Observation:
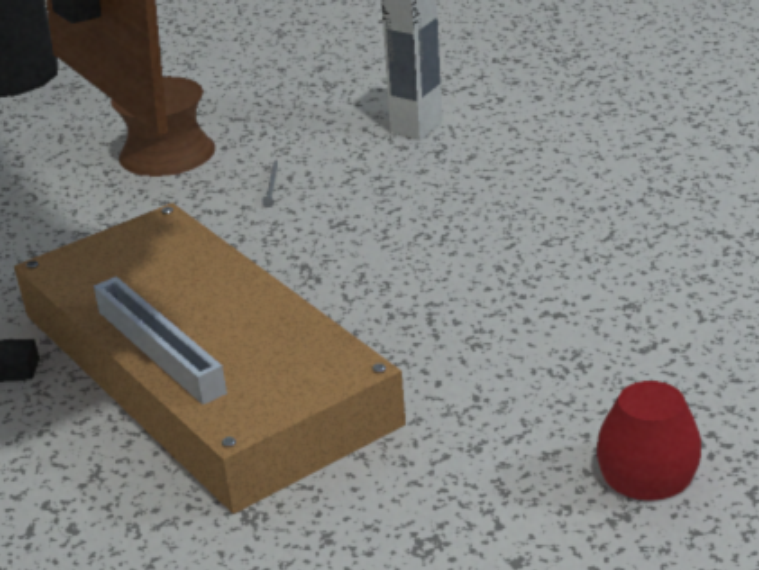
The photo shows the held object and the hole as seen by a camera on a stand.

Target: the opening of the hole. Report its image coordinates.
x=155, y=324
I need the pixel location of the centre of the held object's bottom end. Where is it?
x=108, y=92
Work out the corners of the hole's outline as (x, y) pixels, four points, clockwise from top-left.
x=102, y=286, x=113, y=281, x=212, y=365, x=200, y=370
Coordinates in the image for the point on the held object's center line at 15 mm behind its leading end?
x=102, y=46
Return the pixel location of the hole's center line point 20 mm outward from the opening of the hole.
x=145, y=274
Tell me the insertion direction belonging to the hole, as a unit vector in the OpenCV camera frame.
[0.06, 0.78, 0.62]
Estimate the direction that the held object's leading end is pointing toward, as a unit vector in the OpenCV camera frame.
[-0.02, 0.78, 0.63]
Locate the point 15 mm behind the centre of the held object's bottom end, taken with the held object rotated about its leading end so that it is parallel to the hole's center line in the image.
x=98, y=46
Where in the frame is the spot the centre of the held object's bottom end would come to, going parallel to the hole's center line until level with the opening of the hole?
x=155, y=323
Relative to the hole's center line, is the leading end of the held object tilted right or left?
left
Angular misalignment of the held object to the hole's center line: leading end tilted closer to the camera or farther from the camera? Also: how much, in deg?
1° farther
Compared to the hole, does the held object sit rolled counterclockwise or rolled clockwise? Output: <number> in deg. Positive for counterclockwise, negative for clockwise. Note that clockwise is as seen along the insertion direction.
0
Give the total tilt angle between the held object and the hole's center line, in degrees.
5
